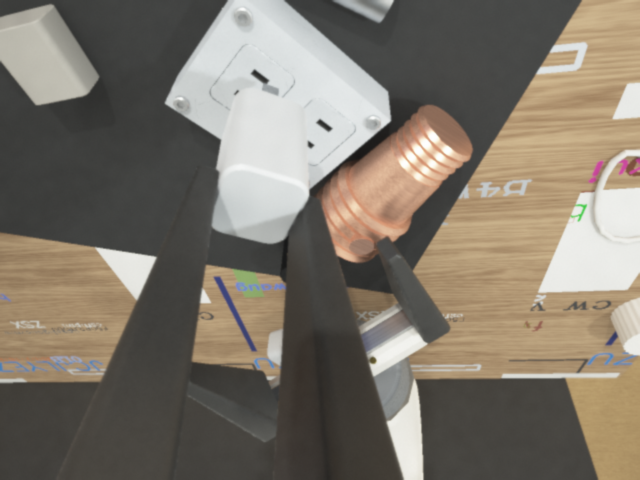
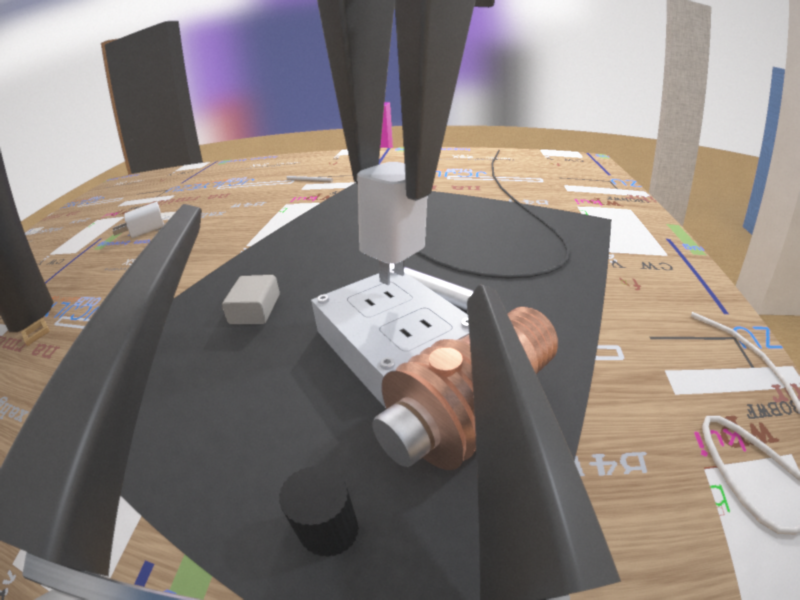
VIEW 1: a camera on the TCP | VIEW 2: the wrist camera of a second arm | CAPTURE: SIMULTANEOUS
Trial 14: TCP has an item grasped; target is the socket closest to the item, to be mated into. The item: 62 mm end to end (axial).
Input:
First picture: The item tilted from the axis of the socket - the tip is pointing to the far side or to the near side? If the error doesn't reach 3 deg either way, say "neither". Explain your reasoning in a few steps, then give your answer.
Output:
If it were straight, the item would be seen about 33° from end-on
It's seen about 32° from end-on
Its tail end leans 33 - 32 = 1° to the near side, so its tip points to the far side
=> neither

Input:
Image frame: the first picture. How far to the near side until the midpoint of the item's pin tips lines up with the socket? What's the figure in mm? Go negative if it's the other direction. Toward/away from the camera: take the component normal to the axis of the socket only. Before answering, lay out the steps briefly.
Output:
The first picture: tip at (265, 100), socket at (251, 87)
The second picture: tip at (391, 279), socket at (379, 298)
Let g be the gap along the axis, d the offset away from the first picture's camera, and s the offset to the right in the first picture
s ≈ 6.8 mm
In the first picture it looks 2.9 mm out along the axis: 0.54 g + 0.84 d - 0.03 s = 2.9
In the second picture it looks 10.0 mm out along the axis: 0.84 g - 0.43 d - 0.34 s = 10.0
Solving: g = 12.5 mm, d = -4.3 mm
=> -4.3

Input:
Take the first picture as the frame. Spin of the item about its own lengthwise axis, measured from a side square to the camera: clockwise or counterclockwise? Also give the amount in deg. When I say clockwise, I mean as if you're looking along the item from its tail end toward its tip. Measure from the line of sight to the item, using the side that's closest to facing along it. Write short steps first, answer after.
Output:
Across its tip, its midline runs from (258, 97) to (273, 102)
Square to the camera, that would run from (257, 99) to (273, 101)
So it's rolled about 14° clockwise
=> 14 deg clockwise

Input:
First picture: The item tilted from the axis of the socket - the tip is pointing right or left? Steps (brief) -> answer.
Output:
Tip at (265, 100)
50 mm back along its center line: (258, 184)
If it were straight, that would be at (247, 185)
The difference has a component of 10.8 px right
At about 3.09 px/mm, that's 10.8 / 3.09 = 3.5 mm
Its tail end leans asin(3.5 / 50) = 4° that way, so its tip points left
=> Left

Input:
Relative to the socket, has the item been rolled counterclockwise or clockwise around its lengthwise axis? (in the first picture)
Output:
Counterclockwise

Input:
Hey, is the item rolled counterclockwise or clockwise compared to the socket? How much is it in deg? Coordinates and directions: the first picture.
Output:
18 deg counterclockwise
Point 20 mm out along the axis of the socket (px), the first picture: (244, 115)
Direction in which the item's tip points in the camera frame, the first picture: [-0.03, -0.75, 0.66]
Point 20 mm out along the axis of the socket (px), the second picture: (376, 267)
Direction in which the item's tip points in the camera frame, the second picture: [-0.02, 0.83, 0.56]
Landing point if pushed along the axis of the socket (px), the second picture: (393, 297)
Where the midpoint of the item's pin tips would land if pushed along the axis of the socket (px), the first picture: (269, 83)

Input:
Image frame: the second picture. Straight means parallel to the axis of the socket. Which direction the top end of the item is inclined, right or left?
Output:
It is inclined to the right.
